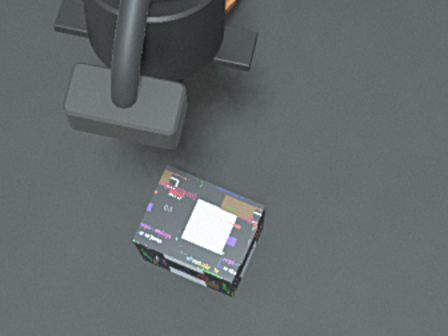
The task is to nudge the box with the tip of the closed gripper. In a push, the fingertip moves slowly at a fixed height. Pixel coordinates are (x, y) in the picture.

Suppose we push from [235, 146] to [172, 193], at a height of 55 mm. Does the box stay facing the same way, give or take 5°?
No
